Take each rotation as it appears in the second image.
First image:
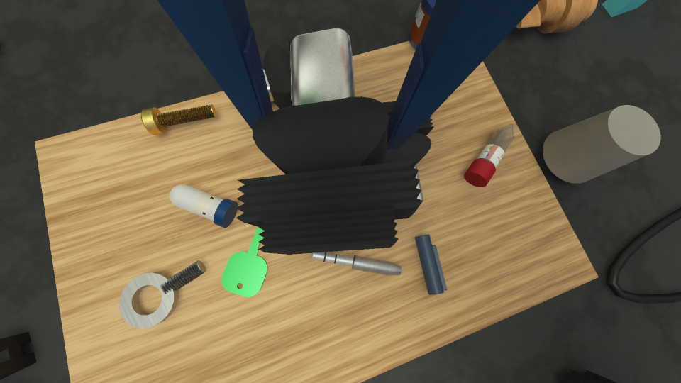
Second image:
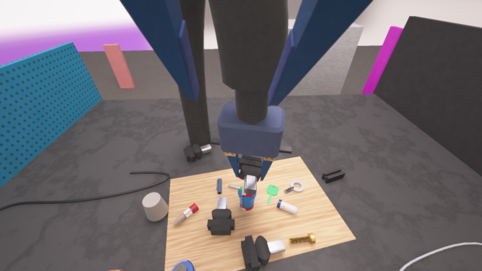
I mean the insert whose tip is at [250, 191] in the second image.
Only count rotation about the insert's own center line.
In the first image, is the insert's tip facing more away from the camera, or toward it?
Away
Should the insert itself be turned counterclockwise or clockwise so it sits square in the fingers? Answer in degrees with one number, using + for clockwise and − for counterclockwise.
-12
